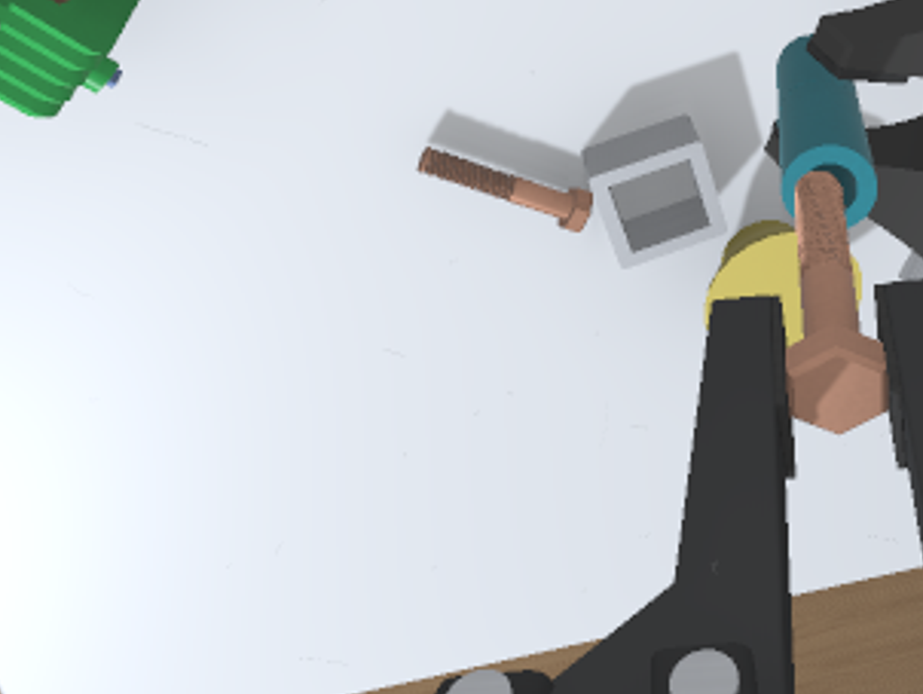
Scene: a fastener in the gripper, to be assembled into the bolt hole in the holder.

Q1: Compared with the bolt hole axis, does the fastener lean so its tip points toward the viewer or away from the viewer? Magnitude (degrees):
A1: Toward, 5°

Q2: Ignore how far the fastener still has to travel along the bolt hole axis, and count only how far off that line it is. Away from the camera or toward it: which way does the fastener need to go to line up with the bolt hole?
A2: away
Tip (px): [817, 190]
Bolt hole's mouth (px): [829, 189]
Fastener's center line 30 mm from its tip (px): [833, 344]
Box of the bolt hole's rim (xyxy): [800, 163, 857, 215]
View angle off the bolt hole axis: 26°
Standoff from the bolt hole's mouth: 7.0 mm
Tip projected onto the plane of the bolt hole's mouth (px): [815, 166]
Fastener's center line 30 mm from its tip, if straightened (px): [832, 322]
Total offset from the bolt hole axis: 3.7 mm
